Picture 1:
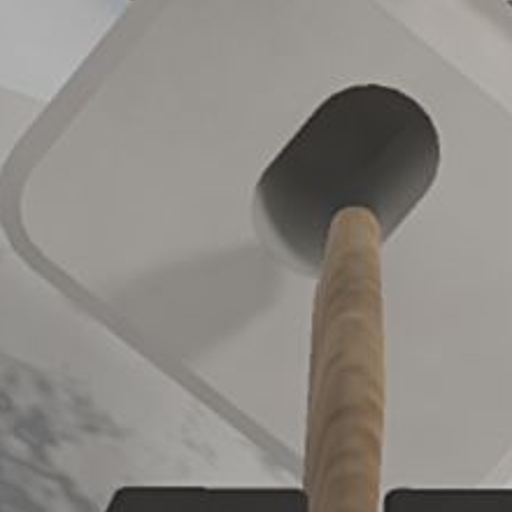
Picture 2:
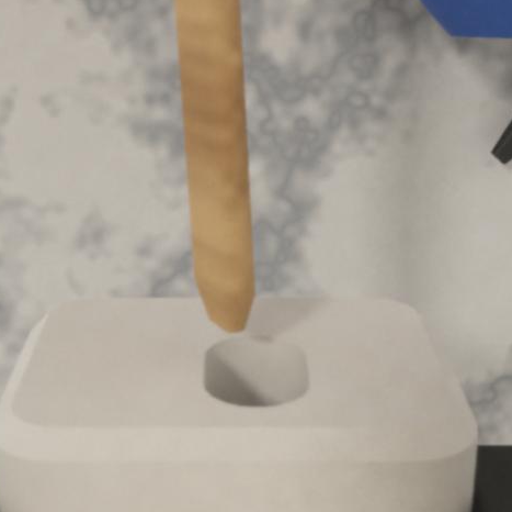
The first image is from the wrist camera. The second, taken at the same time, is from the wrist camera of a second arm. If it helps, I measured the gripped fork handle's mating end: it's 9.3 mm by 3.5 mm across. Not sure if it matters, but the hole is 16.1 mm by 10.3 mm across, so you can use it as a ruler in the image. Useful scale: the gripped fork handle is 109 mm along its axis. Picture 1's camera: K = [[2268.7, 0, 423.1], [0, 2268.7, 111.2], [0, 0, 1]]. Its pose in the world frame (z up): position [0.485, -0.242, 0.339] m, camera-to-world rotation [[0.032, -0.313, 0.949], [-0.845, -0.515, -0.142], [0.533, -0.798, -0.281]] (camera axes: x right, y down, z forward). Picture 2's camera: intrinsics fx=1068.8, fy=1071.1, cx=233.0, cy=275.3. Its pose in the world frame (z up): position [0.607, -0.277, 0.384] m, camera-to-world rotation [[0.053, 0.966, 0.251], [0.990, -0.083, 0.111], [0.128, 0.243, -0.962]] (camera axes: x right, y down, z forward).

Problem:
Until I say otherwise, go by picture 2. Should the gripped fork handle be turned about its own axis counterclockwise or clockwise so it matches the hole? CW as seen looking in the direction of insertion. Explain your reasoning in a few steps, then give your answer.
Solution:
Across its leading end, its midline runs from (217, 325) to (236, 321)
Matched to the hole, that would run from (216, 323) to (237, 322)
So it's rolled about 27° counterclockwise
Answer: clockwise

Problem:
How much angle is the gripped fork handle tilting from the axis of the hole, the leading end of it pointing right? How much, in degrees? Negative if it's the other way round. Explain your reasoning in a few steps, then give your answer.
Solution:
Leading end at (226, 323)
20 mm back along its center line: (214, 126)
If it were straight, that would be at (226, 126)
The difference has a component of 12.0 px left
At about 10.64 px/mm, that's 12.0 / 10.64 = 1.1 mm
Its back end leans asin(1.1 / 20) = 3° that way, so its leading end points right
Answer: 3

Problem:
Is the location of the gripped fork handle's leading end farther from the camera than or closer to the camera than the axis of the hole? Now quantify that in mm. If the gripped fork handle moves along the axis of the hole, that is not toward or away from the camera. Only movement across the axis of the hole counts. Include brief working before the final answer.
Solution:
Picture 2: leading end at (226, 323), hole at (255, 369)
Picture 1: leading end at (346, 250), hole at (345, 182)
Let g be the gap along the axis, d the offset away from picture 2's camera, and s the offset to the right in picture 2
s ≈ -2.9 mm
In picture 2 it looks 4.5 mm out along the axis: 0.9 g + 0.43 d + 0.01 s = 4.5
In picture 1 it looks 4.9 mm out along the axis: 0.23 g + 0.83 d - 0.5 s = 4.9
Solving: g = 3.5 mm, d = 3.2 mm
Answer: farther, 3.2 mm

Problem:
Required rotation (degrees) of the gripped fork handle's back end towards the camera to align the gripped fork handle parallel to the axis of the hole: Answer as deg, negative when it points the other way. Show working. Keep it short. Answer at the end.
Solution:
If it were straight, the gripped fork handle would be seen about 67° from end-on
It's seen about 68° from end-on
Its back end leans 68 - 67 = 1° farther from the camera, so its leading end points closer to the camera
Answer: 1
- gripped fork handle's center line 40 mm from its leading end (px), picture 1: (343, 471)
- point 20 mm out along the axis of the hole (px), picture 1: (334, 252)
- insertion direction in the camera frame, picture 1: [0.00, -0.20, 0.98]
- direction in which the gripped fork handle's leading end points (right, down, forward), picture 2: [0.06, 0.94, 0.34]
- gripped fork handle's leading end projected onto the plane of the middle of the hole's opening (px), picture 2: (226, 355)
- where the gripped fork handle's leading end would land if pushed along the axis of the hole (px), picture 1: (348, 238)

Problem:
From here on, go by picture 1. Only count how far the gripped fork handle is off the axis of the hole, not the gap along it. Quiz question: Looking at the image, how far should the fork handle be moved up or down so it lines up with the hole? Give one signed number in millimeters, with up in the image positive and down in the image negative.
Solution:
+4.3 mm

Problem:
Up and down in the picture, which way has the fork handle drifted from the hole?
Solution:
Down
